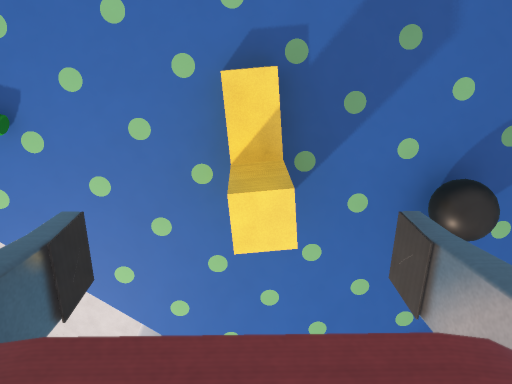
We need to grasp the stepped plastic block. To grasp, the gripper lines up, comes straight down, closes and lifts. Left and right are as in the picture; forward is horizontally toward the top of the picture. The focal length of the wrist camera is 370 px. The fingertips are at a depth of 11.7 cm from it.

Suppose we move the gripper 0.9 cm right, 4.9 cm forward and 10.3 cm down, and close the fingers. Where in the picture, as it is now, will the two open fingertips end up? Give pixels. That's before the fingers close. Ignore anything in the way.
(169, 71) and (349, 73)

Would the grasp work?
No
